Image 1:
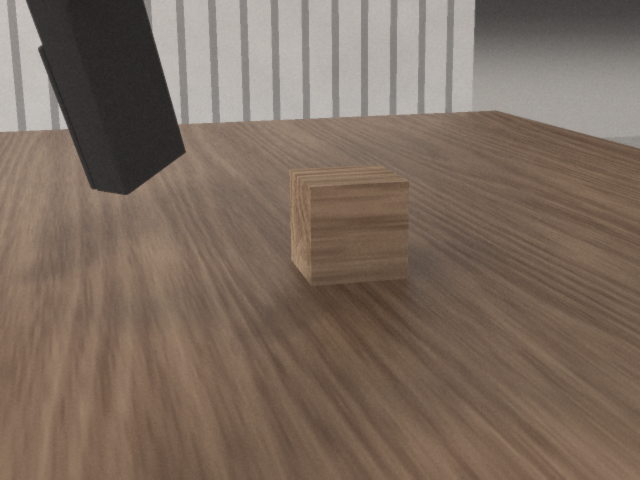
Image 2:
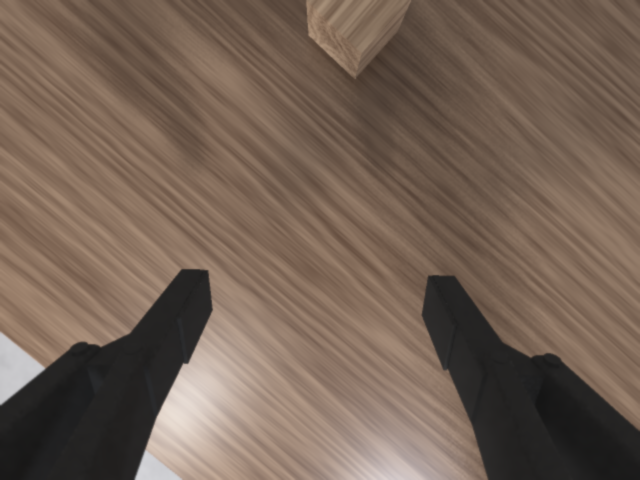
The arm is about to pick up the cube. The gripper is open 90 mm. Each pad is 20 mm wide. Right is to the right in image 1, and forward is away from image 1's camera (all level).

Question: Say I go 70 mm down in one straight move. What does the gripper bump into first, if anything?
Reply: The table
